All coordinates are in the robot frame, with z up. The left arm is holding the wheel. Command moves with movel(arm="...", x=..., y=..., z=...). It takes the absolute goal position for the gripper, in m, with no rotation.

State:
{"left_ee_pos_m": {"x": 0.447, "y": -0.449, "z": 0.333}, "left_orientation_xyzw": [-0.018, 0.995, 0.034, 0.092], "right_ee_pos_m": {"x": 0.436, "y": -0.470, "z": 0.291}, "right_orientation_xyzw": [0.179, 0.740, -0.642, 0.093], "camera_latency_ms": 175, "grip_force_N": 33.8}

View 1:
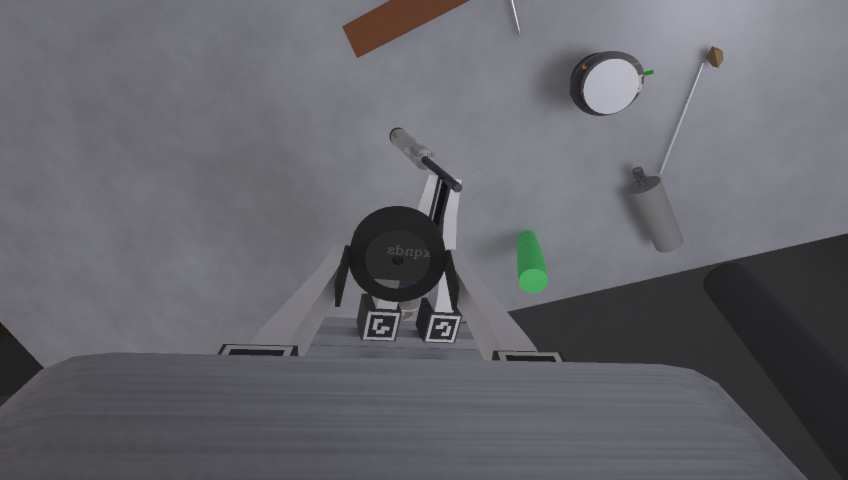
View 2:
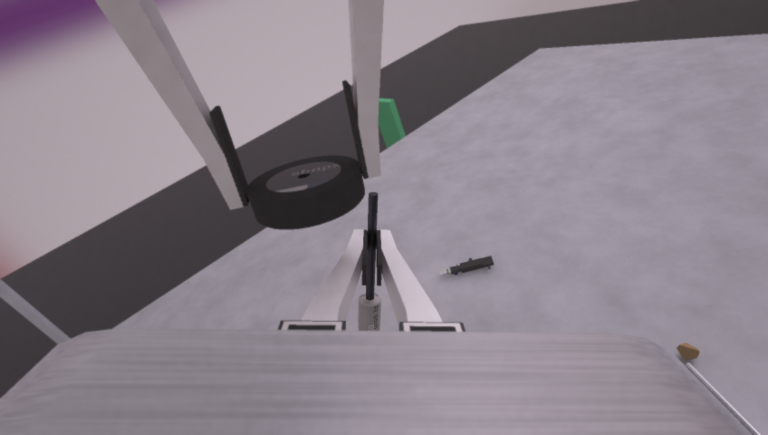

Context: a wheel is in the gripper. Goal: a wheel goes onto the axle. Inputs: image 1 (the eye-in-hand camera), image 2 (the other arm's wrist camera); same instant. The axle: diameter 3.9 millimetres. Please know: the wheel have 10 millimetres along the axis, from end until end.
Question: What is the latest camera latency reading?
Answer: 175 ms
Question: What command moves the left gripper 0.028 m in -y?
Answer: movel(arm="left", x=0.447, y=-0.477, z=0.333)
